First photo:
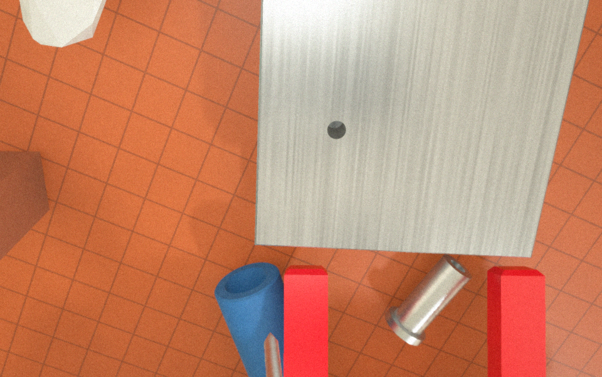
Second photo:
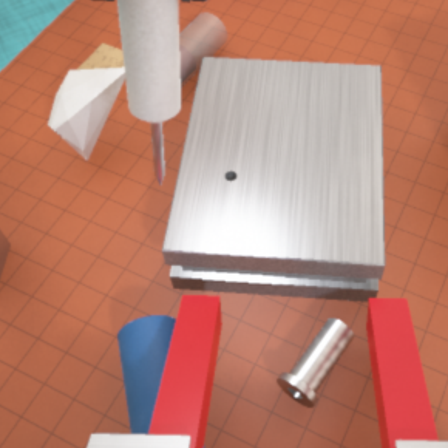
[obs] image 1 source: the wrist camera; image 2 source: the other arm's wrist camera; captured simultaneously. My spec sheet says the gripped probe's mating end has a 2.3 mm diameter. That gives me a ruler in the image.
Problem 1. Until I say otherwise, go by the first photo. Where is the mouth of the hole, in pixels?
x=336, y=130
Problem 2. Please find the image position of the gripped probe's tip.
x=270, y=333
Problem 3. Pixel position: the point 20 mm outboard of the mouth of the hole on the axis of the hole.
x=343, y=164
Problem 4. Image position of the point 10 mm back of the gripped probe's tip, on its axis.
x=273, y=365
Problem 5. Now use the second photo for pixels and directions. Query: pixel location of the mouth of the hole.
x=230, y=176
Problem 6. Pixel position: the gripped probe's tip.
x=160, y=184
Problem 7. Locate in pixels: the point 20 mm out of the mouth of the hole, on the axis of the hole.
x=225, y=129
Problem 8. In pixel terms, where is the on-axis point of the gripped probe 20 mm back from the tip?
x=155, y=114
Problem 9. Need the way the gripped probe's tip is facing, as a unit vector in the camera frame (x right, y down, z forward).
[-0.09, 0.67, 0.74]
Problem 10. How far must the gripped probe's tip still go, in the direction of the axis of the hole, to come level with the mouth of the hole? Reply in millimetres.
29.9 mm
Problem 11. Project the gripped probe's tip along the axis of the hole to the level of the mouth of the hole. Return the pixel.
x=178, y=252
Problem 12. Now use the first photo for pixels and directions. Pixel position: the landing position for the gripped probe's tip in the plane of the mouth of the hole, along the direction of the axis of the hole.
x=277, y=248
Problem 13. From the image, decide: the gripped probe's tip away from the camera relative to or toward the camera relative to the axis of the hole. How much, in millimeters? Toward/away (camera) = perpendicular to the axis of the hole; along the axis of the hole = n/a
Away, 25.5 mm
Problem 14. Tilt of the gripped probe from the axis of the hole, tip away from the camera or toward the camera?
Away
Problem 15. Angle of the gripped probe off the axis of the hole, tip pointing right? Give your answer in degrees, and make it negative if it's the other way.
-6
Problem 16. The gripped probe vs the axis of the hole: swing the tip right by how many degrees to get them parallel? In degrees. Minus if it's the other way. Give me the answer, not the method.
+6
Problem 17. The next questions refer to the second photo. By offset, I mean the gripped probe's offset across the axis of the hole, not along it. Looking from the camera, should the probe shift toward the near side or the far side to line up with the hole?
Far side
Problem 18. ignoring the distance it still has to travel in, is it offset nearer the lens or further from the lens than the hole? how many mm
nearer the lens, 22.2 mm
